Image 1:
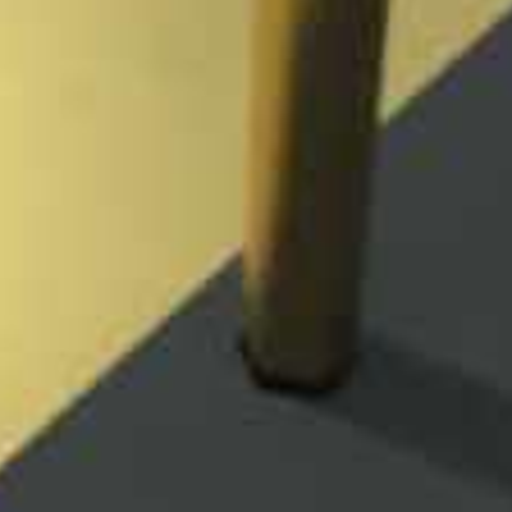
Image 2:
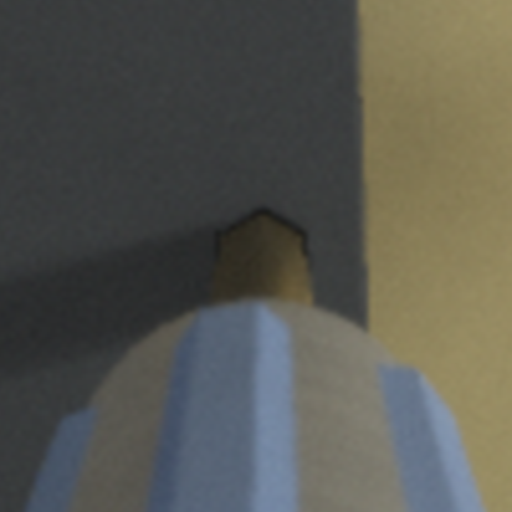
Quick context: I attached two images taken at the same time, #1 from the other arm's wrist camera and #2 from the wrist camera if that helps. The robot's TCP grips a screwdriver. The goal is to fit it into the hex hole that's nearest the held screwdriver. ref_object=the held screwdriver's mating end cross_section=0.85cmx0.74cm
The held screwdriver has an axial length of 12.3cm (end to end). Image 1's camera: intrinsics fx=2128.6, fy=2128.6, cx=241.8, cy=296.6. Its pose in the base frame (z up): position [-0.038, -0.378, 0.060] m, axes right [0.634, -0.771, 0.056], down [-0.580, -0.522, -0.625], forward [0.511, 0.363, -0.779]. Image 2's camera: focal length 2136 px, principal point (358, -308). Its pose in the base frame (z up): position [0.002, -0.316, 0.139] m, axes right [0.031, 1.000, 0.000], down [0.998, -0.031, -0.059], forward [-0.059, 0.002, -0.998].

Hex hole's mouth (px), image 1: (300, 351)
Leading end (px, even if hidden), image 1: (300, 341)
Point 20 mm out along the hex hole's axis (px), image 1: (323, 168)
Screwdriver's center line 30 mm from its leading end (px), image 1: (318, 41)
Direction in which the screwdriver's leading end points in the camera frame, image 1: [-0.02, 0.64, 0.77]
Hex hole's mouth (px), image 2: (261, 258)
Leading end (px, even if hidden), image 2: (261, 259)
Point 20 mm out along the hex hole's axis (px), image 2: (251, 306)
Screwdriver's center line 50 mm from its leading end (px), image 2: (259, 398)
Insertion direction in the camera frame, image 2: [0.00, 0.06, 1.00]
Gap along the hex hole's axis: 1.2 mm
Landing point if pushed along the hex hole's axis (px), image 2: (262, 256)
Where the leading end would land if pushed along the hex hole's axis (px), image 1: (298, 352)
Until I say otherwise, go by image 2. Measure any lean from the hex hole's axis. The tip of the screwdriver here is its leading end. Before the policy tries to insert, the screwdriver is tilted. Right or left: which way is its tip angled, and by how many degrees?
Left, 2 degrees
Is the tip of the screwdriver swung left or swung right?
It's swung left.
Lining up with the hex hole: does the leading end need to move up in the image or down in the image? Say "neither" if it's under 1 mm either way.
neither
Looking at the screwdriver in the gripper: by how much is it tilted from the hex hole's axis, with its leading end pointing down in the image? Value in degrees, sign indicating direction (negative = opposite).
1
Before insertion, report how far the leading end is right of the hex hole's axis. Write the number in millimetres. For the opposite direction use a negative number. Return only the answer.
0.0
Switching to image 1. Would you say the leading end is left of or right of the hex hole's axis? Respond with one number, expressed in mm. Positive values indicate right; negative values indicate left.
-0.1
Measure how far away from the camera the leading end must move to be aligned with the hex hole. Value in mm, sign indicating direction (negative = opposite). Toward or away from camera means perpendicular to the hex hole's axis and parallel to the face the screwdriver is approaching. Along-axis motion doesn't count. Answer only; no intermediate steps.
0.1
